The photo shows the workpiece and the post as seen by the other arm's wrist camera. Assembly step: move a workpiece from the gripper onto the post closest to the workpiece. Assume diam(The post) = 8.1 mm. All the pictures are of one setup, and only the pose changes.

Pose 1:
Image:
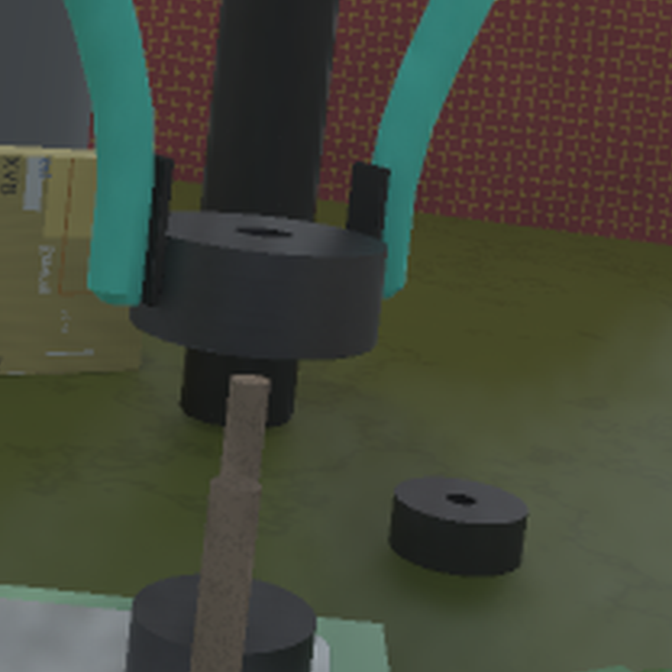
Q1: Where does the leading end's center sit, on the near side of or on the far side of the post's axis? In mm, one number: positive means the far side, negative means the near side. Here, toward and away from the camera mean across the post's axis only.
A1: 0

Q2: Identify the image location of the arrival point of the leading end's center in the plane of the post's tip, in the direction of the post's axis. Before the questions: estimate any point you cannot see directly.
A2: [236, 484]

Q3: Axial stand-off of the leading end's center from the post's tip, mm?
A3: 25 mm

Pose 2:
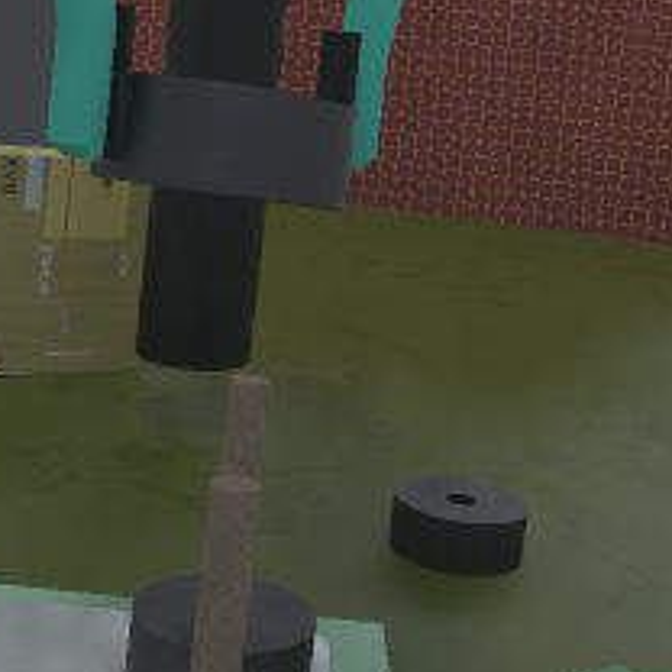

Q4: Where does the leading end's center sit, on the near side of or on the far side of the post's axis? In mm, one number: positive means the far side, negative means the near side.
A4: -5

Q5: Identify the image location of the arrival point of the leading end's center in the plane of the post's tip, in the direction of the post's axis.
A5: [185, 489]

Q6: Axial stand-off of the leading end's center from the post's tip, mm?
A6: 46 mm

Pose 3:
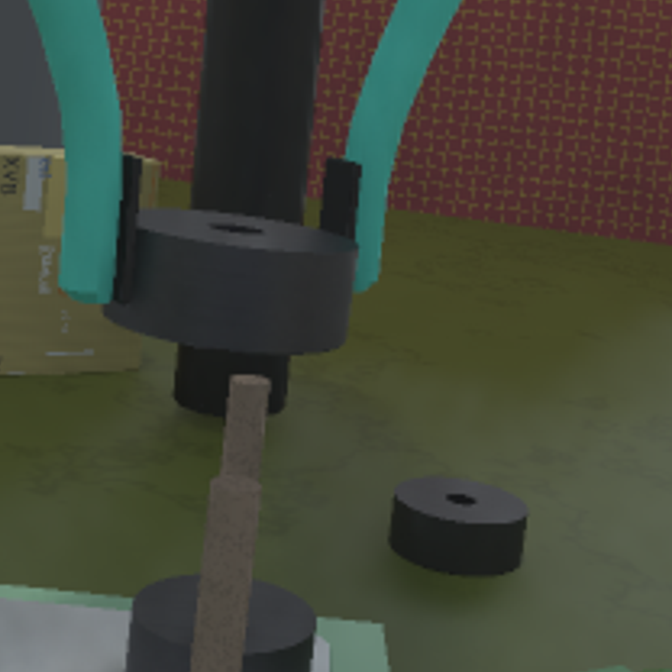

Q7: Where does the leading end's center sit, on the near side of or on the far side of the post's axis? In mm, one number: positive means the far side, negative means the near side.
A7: 2

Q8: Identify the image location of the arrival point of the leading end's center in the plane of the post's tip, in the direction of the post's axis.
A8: [207, 476]

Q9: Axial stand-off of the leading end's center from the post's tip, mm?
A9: 25 mm

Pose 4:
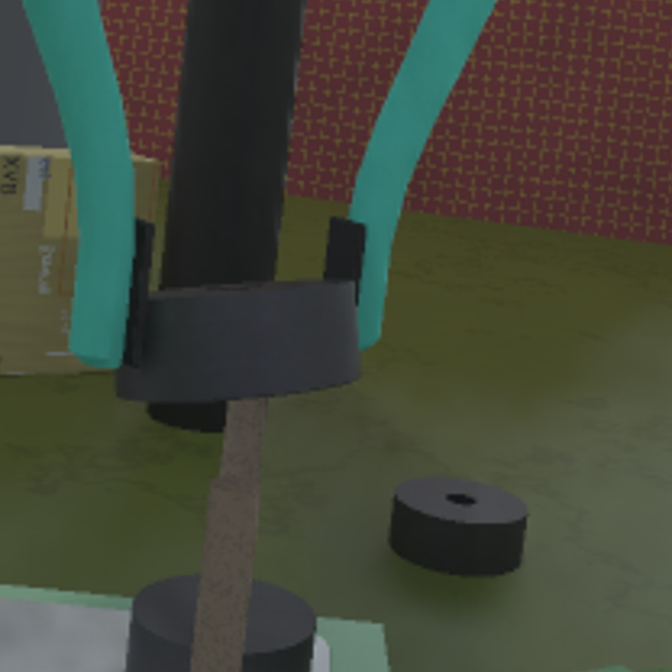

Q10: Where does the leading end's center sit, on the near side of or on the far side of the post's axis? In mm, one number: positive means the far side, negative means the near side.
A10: 2

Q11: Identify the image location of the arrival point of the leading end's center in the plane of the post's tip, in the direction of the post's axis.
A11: [228, 478]

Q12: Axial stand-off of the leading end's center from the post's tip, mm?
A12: 15 mm

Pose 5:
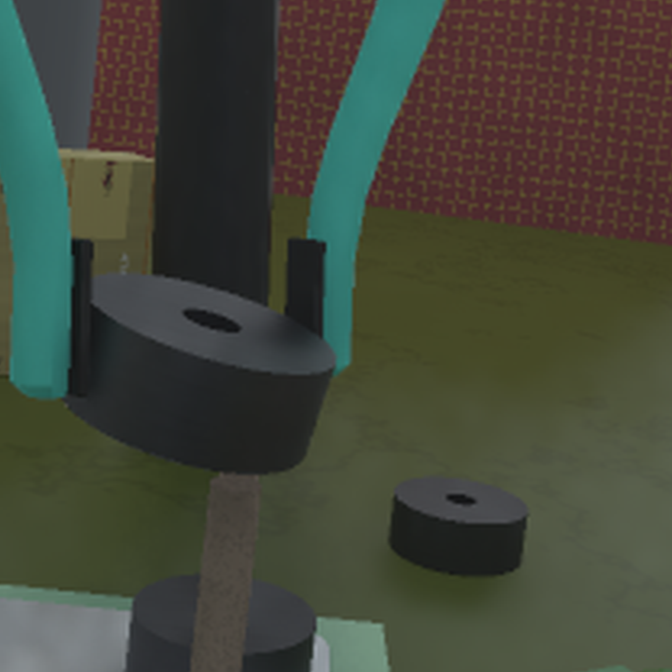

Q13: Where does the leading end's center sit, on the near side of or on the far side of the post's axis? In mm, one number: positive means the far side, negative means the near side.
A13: -10

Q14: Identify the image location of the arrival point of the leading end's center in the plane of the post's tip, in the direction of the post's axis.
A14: [173, 499]

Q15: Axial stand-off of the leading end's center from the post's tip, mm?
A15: 13 mm
